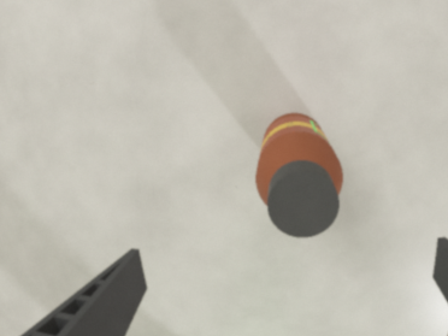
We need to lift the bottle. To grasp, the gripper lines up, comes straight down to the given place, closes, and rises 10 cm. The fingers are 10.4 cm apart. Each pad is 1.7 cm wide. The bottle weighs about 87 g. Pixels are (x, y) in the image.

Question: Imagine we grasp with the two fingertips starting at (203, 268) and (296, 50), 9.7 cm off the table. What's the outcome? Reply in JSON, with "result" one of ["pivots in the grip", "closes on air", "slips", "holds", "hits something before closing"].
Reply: {"result": "closes on air"}
